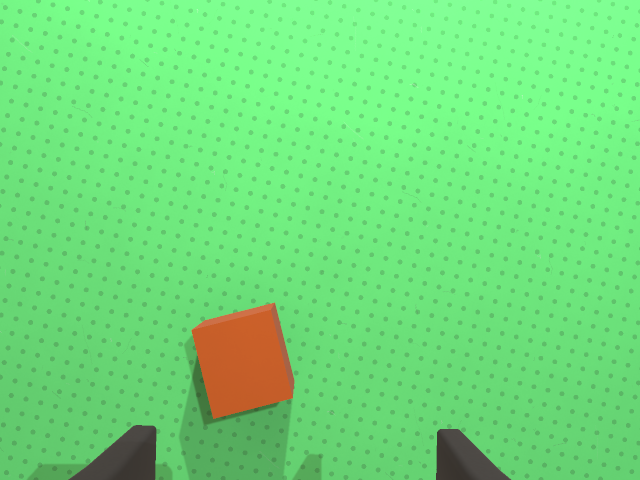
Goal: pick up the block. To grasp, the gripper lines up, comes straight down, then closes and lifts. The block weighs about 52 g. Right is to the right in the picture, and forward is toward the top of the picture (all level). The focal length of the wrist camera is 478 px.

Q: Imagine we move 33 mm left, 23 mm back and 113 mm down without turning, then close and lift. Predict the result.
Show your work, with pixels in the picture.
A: Open fingertips: (160, 408) and (319, 410)
Their height above the table: 14 mm
Way in: clear.
The fingers overlap it by 18 mm from their tips.
They meet a corner or a slope.
That's too steep for friction to hold.
Answer: It slips out as the fingers close.
